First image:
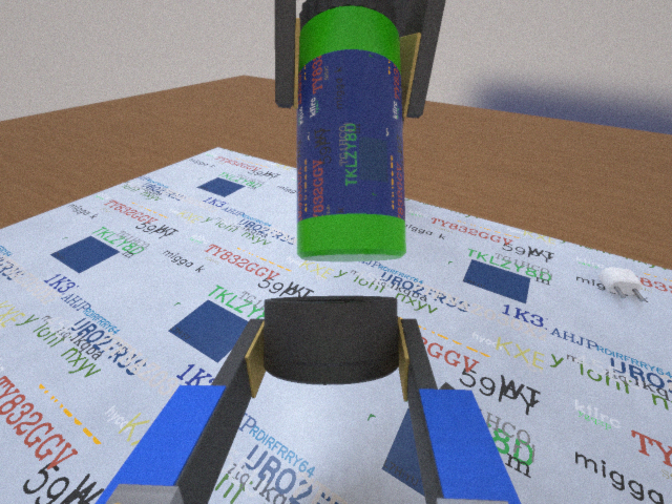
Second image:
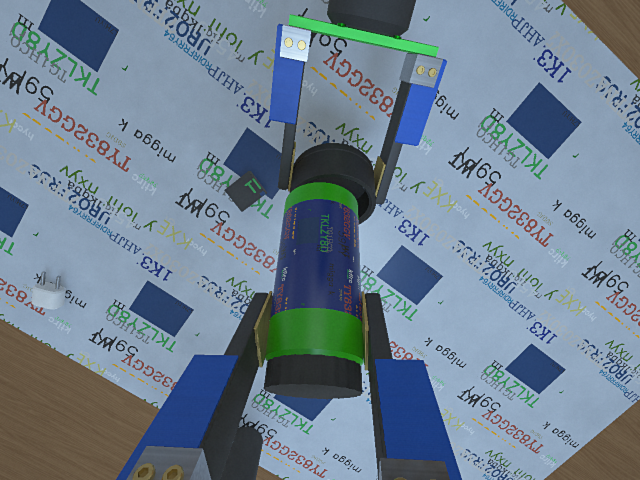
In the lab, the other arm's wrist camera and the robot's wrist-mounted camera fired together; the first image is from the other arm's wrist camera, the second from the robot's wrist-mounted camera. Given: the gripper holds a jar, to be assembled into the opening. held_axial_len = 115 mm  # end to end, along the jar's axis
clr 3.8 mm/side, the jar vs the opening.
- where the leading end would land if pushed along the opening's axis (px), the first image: (351, 300)

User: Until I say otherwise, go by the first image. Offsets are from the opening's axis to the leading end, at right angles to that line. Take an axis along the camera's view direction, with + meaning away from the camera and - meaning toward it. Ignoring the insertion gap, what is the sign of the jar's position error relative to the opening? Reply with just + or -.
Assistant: -

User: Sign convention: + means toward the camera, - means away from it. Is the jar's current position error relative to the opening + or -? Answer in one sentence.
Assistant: The error is +.
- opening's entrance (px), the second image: (332, 205)

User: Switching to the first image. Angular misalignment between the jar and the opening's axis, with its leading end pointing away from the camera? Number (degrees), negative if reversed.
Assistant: 0
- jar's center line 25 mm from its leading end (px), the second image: (320, 236)

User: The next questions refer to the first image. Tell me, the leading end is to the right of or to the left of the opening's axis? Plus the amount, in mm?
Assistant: right, 10 mm
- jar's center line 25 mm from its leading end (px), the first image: (350, 204)
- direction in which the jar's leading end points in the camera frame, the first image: [0.01, 1.00, -0.09]
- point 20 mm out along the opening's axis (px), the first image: (330, 259)
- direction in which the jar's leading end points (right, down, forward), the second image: [0.04, -0.83, 0.55]
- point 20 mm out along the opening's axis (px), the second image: (331, 226)
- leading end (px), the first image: (351, 258)
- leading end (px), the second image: (321, 205)
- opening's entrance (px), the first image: (330, 298)
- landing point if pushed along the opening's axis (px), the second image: (322, 185)
